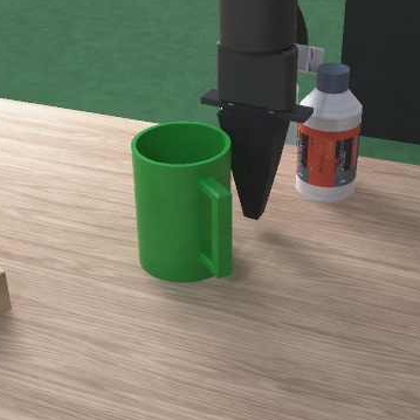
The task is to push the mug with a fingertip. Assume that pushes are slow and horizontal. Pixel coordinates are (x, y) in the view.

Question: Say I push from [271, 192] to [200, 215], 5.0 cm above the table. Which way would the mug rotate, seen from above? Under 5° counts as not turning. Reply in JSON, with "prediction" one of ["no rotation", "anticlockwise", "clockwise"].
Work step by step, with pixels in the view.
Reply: In the view, it goes mostly left.
The center of mass is at [186, 211]. Projected to the push's height, it's at [186, 206].
The push's line passes below the center of mass.
Pushing left, below the center of mass, turns it clockwise.
Answer: {"prediction": "clockwise"}
